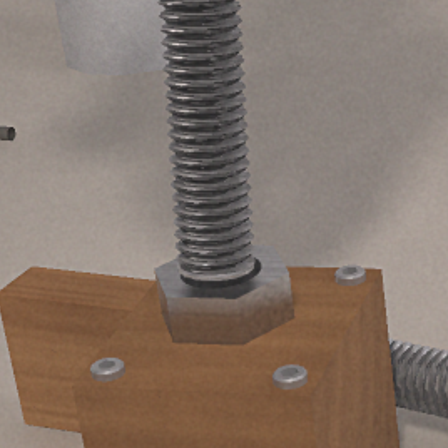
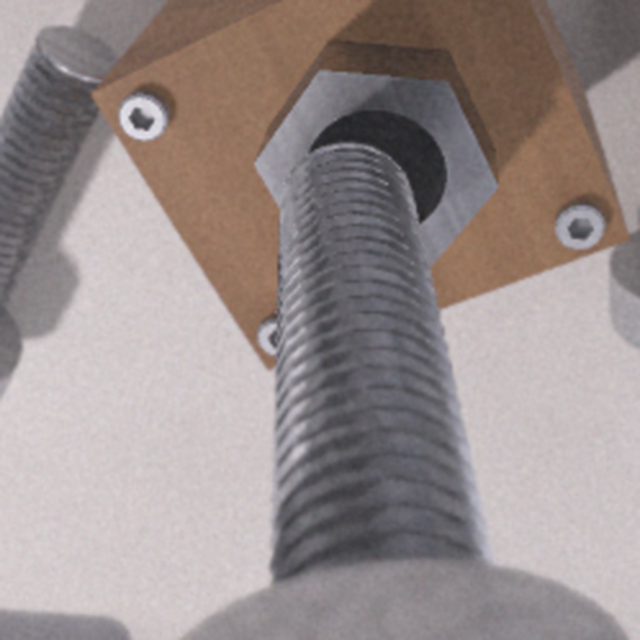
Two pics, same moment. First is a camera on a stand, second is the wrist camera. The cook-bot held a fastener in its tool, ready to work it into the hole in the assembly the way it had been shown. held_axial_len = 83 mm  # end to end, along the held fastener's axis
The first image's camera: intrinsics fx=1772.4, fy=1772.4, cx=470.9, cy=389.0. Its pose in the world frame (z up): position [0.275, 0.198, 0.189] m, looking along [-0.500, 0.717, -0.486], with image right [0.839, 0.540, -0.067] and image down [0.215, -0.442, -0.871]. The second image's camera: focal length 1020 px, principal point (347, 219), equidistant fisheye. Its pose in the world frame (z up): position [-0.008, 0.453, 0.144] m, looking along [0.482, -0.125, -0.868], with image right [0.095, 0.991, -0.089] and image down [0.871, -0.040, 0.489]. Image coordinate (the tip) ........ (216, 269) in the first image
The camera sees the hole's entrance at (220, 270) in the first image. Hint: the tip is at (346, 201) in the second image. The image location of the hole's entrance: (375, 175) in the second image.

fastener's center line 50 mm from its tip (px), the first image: (201, 21)
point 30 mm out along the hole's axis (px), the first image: (200, 132)
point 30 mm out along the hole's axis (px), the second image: (354, 321)
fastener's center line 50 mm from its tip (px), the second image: (374, 499)
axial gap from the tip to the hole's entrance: 2.2 mm
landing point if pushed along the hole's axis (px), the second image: (347, 192)
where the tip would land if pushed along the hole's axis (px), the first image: (217, 279)
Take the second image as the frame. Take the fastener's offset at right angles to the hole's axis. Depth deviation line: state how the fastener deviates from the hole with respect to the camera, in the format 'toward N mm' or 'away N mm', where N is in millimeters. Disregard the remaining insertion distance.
away 2.9 mm
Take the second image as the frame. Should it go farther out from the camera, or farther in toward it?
Farther in toward the camera, 2.9 mm.
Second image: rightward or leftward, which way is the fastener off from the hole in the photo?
leftward
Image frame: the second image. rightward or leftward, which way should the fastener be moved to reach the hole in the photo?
rightward
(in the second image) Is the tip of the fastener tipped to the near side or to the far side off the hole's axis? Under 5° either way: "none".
none
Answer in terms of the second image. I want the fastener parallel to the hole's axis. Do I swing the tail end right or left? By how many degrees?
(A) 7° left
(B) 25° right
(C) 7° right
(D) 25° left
A
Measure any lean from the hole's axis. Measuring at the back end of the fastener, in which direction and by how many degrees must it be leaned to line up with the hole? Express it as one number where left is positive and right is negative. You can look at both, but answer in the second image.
+7°
